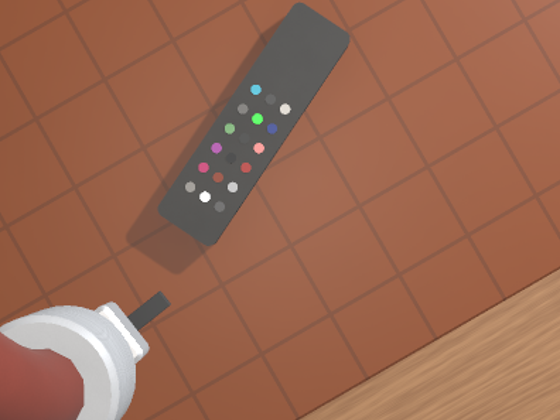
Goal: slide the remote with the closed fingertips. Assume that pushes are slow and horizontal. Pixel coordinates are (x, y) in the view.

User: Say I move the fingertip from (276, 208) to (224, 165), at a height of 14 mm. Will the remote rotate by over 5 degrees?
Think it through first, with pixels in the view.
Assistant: In the view, it goes mostly left.
The center of mass is at (254, 125).
The push's line passes below the center of mass.
Pushing left, below the center of mass, turns it clockwise.
Answer: Yes
